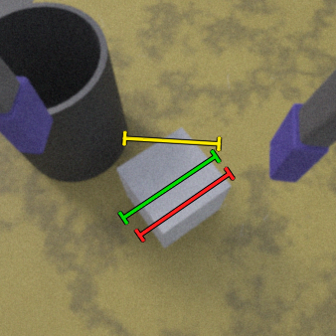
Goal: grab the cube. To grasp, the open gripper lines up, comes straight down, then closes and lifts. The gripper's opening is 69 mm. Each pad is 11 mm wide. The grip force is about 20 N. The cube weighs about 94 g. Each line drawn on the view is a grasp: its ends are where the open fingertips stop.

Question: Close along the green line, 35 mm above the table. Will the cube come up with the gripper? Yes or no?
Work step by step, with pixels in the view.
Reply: Open fingertips: (123, 217) and (215, 156)
Way in: clear.
The fingers overlap it by 13 mm from their tips.
Width at the pads: 46 mm
Once gripped, the pads press on it head-on.
Weight: about 94 g
Center of mass: (172, 190), 1 mm horizontally from the middle of where it's gripped
The pads can hold that.
Answer: Yes
